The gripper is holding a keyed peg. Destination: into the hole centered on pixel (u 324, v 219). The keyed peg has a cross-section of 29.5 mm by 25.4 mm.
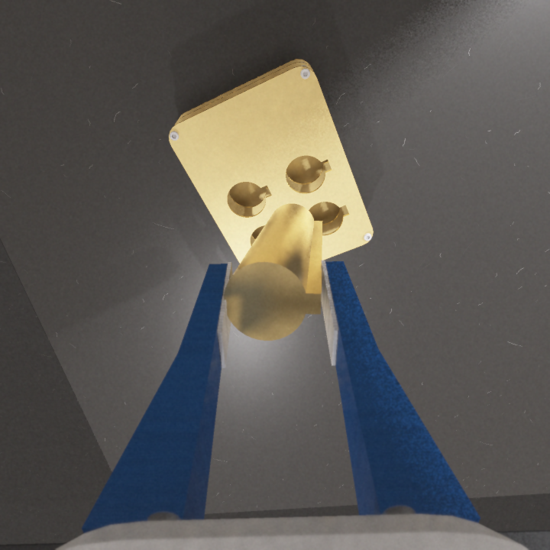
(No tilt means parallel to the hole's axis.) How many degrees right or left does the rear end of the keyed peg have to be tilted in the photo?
3° right.
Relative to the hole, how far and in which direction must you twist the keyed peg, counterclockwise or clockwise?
Twist it 23° counterclockwise.
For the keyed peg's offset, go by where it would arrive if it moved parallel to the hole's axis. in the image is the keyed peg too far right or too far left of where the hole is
too far left
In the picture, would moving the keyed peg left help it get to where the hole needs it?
No
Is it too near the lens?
Yes
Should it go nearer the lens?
No
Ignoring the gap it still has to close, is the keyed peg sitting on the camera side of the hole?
Yes
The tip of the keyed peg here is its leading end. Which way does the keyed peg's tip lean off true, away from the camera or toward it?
Away
